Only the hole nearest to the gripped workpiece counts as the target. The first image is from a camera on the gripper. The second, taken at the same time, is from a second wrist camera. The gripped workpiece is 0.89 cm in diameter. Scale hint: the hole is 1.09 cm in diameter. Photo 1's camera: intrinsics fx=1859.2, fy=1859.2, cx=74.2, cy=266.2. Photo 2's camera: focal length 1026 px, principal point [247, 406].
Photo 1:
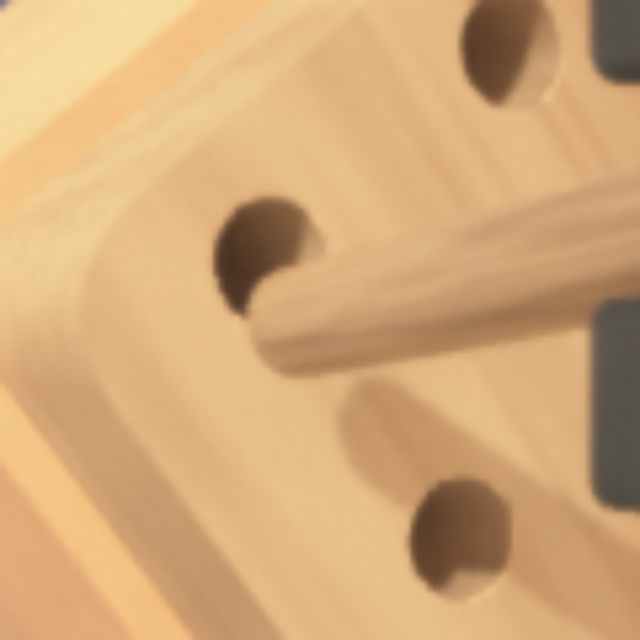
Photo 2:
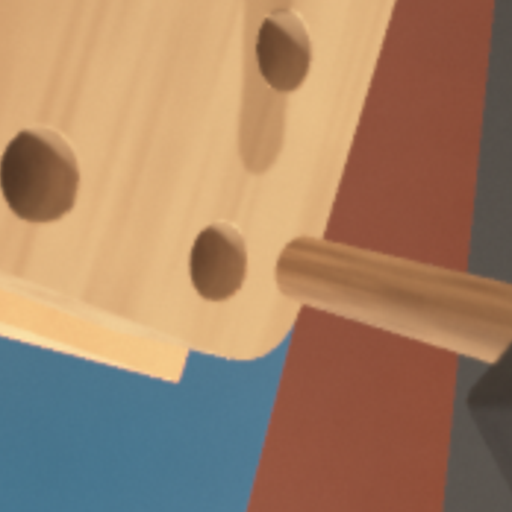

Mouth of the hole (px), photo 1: [272, 262]
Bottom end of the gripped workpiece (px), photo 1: [297, 323]
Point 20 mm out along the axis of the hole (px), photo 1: [402, 261]
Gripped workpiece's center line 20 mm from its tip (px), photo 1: [439, 289]
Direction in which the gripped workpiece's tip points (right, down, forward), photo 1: [-0.38, 0.14, 0.91]
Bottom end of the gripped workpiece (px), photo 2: [300, 268]
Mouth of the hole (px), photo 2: [220, 261]
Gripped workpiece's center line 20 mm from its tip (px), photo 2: [407, 297]
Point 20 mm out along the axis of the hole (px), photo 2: [330, 277]
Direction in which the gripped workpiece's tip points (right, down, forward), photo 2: [-0.60, -0.28, 0.75]
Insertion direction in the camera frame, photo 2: [-0.70, -0.19, 0.69]
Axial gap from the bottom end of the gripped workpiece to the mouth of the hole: 9.8 mm
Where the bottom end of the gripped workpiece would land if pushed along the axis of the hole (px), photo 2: [250, 261]
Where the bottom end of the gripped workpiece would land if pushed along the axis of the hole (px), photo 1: [239, 320]

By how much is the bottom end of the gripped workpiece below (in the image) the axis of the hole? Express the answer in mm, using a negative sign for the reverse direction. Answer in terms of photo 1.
5.0

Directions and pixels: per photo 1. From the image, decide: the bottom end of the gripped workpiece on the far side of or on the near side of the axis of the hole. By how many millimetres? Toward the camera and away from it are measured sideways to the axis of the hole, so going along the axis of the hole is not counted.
3.0 mm to the near side

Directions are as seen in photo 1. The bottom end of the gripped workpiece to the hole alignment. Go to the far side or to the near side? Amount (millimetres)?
3.0 mm to the far side

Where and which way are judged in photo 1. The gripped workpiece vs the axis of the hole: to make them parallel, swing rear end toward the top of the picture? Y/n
No
